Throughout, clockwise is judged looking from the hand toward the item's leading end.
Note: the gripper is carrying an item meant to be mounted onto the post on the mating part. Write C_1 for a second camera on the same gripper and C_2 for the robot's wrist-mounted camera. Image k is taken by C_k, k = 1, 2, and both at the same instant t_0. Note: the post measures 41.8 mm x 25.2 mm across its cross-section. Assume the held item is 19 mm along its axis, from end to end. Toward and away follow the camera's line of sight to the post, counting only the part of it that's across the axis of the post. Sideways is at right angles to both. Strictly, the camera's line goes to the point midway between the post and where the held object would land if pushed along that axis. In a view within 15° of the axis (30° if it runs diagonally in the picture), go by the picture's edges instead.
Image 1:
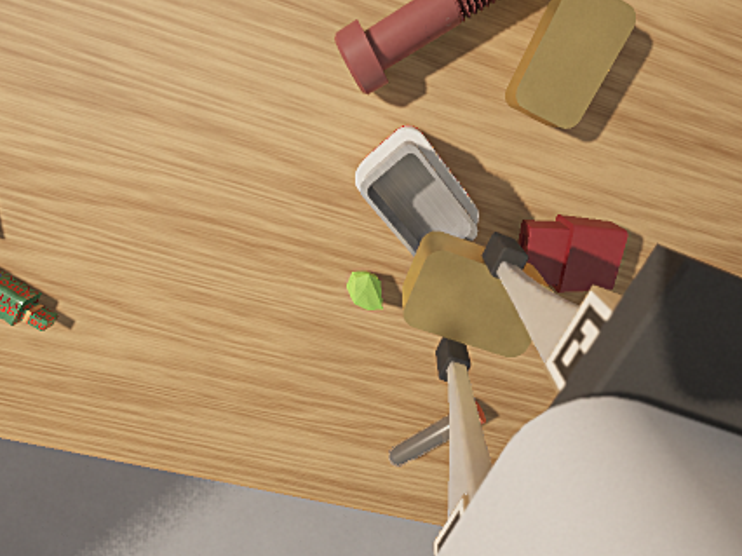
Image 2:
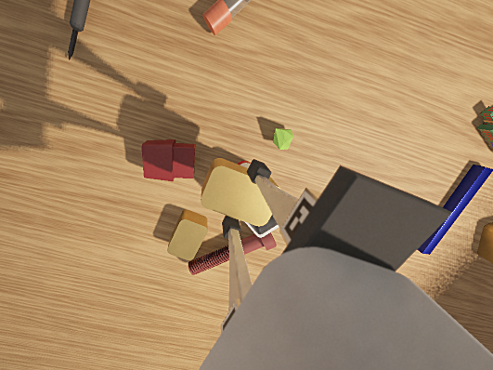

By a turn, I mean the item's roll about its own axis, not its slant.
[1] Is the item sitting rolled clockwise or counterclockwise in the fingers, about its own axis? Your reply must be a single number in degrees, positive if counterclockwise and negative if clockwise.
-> 0
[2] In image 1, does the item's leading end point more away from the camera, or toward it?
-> away
